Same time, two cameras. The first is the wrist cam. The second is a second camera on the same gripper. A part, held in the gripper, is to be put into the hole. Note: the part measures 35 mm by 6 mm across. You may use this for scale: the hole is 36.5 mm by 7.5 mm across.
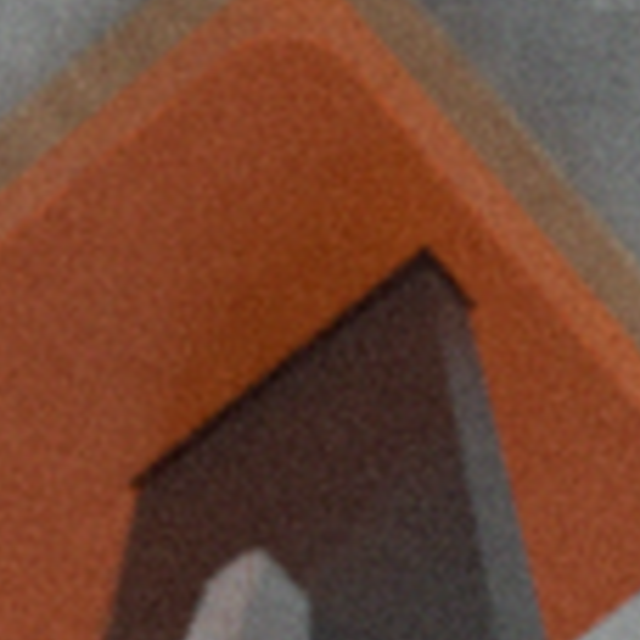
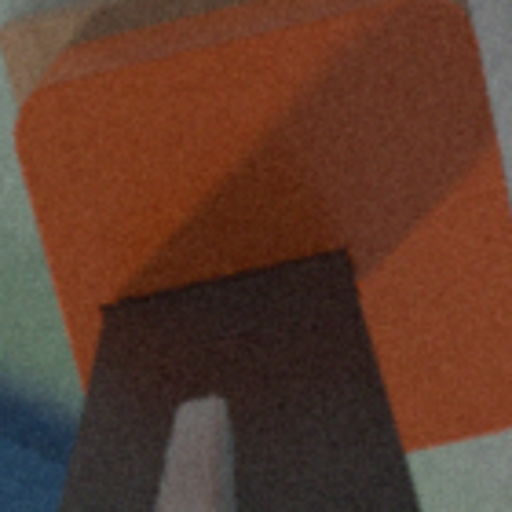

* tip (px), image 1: [301, 404]
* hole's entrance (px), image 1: [299, 397]
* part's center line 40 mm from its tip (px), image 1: [298, 564]
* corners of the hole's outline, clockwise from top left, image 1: [124, 485], [425, 246], [477, 306], [176, 543]
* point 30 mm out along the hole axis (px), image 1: [297, 509]
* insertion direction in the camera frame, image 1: [0.00, -0.25, 0.97]
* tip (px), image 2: [230, 300]
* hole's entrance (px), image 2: [230, 300]
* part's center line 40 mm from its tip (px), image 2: [232, 403]
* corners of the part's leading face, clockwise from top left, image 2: [105, 308], [346, 252], [355, 292], [116, 347]
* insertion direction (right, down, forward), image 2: [0.00, -0.25, 0.97]
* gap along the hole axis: 1.2 mm
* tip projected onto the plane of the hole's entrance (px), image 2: [230, 297]
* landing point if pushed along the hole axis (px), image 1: [301, 400]
